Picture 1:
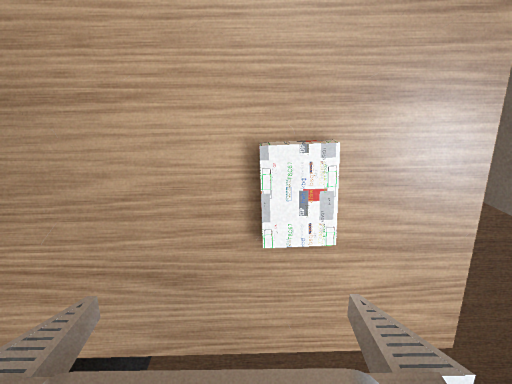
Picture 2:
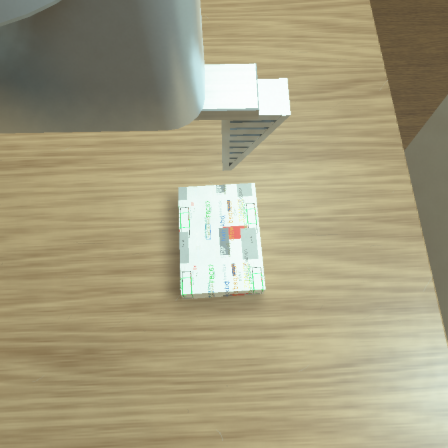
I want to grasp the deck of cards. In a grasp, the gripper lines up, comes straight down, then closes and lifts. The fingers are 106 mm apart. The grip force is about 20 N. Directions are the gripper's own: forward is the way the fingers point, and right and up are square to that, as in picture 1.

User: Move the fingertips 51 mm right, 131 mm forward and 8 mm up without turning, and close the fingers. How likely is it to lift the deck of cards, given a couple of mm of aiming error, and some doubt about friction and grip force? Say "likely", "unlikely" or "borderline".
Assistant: likely
